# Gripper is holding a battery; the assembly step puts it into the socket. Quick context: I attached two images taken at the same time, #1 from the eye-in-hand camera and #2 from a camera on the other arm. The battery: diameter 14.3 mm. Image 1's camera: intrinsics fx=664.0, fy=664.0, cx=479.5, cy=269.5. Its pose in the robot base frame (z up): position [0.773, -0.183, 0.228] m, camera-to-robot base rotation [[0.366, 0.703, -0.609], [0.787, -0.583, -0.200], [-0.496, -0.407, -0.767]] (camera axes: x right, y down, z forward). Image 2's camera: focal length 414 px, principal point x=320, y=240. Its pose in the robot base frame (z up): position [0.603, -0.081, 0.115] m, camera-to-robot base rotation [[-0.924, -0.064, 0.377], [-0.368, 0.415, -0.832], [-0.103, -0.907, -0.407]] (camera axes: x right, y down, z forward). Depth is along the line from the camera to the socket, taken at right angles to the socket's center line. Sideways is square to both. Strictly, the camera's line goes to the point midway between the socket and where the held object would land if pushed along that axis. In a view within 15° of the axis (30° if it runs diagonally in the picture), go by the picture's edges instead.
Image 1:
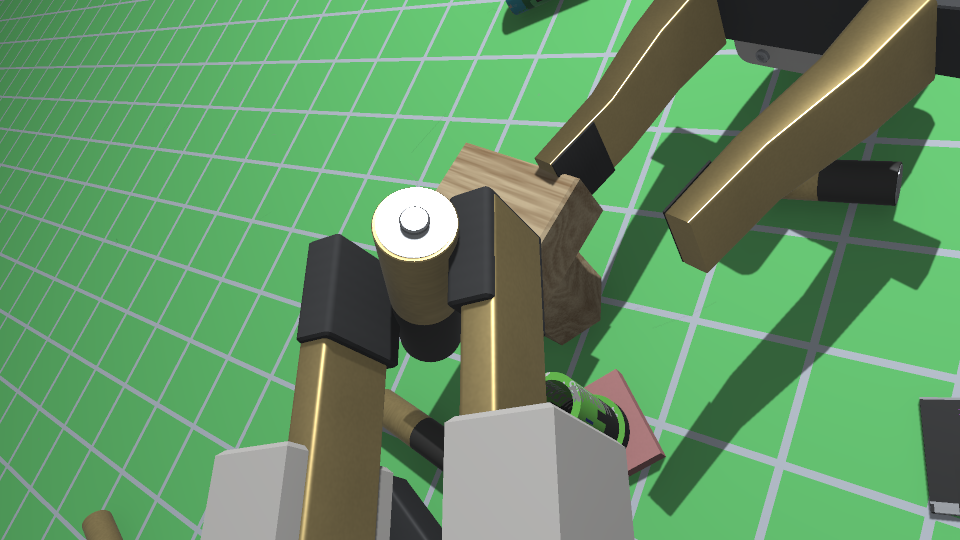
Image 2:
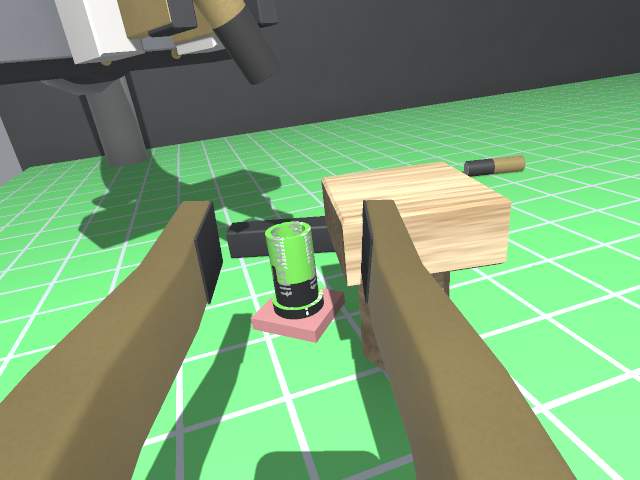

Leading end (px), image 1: x=431, y=333
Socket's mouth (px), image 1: x=549, y=404
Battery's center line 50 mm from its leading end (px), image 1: x=414, y=222
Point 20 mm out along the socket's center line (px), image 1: x=519, y=386
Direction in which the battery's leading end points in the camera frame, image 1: [-0.01, 0.44, 0.90]
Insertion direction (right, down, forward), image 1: [0.50, 0.41, 0.77]
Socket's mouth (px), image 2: x=287, y=230
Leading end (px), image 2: x=265, y=73
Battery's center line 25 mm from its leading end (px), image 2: x=224, y=10
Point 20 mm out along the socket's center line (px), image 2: x=281, y=187
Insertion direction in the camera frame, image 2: [0.10, 0.91, 0.41]
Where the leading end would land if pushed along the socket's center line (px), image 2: x=288, y=230
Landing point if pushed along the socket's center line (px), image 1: x=549, y=404
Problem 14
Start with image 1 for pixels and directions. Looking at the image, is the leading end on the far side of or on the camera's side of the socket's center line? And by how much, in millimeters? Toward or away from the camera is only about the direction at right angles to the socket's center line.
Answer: Far side, 0.2 mm
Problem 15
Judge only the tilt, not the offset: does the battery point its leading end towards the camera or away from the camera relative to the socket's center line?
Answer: Away
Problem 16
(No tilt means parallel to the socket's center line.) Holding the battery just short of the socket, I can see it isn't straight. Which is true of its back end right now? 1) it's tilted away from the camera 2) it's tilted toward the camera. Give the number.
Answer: 2
